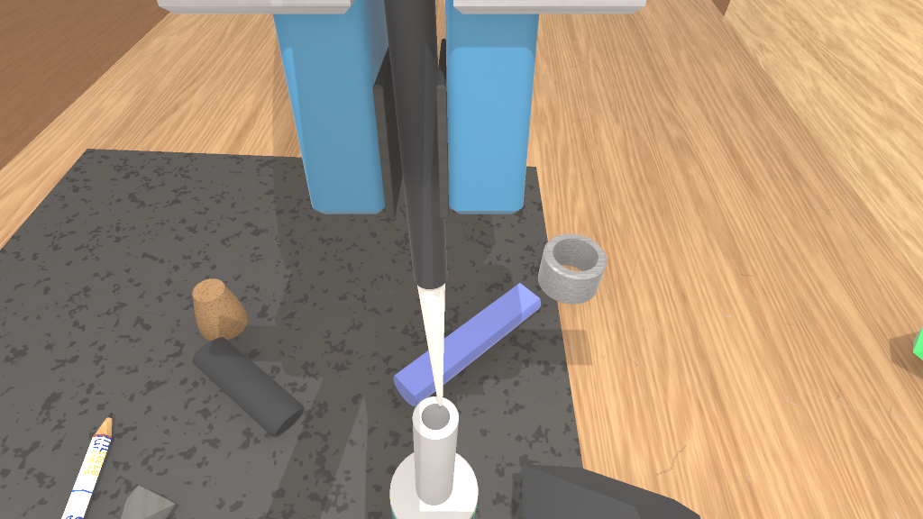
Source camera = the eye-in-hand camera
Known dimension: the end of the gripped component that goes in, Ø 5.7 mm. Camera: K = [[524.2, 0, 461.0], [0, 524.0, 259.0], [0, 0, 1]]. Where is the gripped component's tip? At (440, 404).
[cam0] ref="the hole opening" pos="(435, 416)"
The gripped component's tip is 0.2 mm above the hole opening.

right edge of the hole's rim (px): (449, 416)
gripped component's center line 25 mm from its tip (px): (436, 347)
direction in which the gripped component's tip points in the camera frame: [0.01, 0.72, 0.69]
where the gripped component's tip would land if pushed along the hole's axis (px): (440, 404)
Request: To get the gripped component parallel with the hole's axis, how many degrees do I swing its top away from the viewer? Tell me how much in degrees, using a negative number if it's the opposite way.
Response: -2
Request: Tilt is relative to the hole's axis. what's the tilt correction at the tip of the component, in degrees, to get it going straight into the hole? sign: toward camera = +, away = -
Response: -2°
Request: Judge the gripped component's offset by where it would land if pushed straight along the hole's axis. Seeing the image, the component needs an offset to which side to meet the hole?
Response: The left
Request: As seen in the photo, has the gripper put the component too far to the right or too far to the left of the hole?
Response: It has put it too far to the right.
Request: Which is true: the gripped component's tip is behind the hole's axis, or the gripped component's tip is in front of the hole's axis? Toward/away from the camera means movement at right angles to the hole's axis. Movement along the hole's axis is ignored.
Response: behind
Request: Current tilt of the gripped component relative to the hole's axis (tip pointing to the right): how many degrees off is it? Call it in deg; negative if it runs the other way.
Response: 3
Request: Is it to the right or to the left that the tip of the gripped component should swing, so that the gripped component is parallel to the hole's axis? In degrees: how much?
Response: 3 deg left
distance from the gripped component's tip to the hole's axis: 3.6 mm
